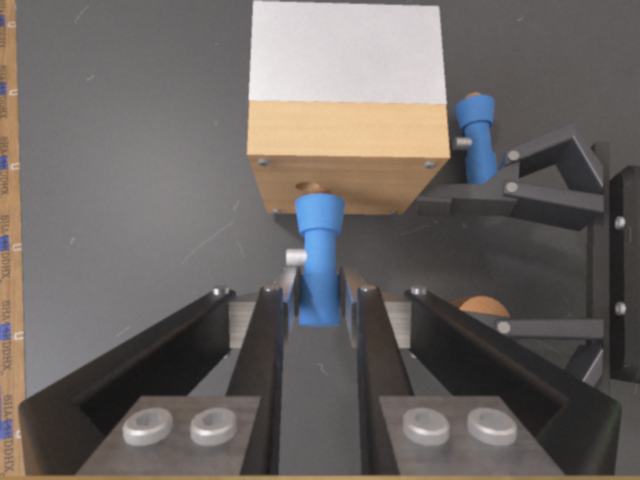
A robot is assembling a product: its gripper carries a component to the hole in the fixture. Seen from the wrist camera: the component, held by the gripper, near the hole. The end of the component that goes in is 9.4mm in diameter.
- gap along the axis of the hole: 2.7 mm
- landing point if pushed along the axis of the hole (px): (320, 185)
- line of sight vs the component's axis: 66.3°

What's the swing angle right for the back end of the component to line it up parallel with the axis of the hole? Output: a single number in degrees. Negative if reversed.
+0.1
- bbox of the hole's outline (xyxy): [295, 182, 319, 190]
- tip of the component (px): (320, 191)
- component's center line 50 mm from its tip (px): (319, 308)
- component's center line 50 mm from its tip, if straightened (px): (320, 309)

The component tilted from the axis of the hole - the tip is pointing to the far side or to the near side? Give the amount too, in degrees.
far side, 4.1°

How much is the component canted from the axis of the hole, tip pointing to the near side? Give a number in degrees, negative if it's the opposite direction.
-4.1

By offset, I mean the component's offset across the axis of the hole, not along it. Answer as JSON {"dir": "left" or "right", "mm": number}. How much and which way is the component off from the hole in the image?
{"dir": "right", "mm": 5.6}

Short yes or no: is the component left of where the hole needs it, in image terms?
No
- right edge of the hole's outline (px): (319, 186)
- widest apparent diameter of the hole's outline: 25 px
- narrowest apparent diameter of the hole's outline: 9 px
